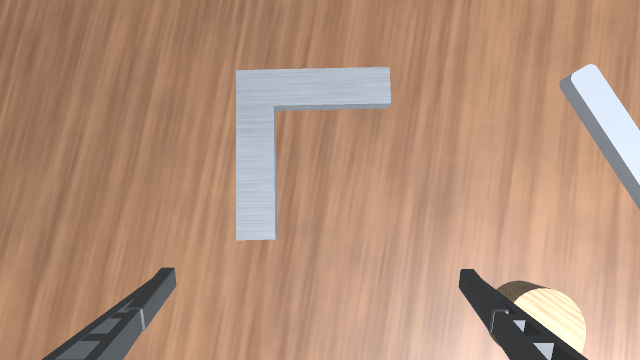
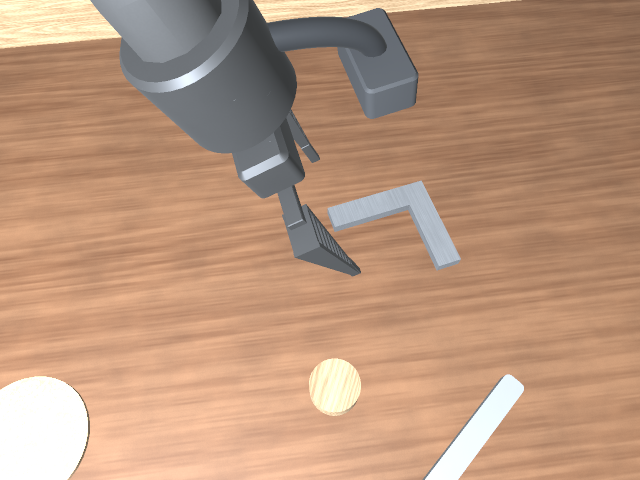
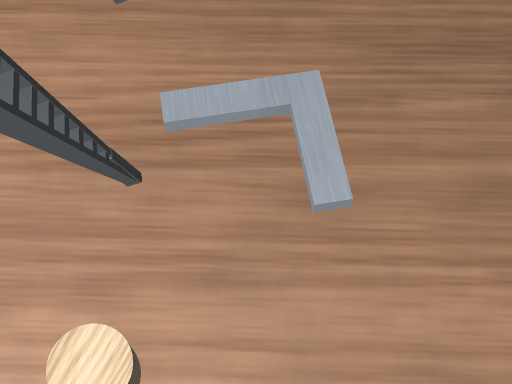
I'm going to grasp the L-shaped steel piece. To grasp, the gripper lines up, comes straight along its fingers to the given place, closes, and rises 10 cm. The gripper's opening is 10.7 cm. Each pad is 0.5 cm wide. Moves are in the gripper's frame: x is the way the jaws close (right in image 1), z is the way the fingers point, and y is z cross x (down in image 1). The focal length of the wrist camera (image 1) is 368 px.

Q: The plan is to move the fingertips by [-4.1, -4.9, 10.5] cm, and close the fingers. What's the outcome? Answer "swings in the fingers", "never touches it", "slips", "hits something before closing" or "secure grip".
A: secure grip
